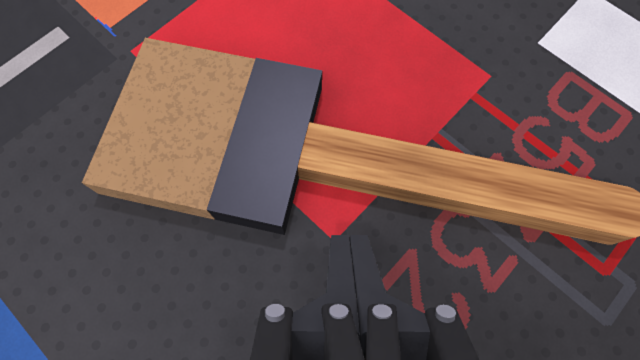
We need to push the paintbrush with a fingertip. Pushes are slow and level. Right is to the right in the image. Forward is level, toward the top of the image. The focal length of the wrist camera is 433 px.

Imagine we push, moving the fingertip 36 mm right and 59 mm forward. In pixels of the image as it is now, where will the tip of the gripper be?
[439, 107]

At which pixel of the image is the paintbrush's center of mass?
[300, 150]

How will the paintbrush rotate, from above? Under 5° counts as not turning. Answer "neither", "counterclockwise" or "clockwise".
counterclockwise
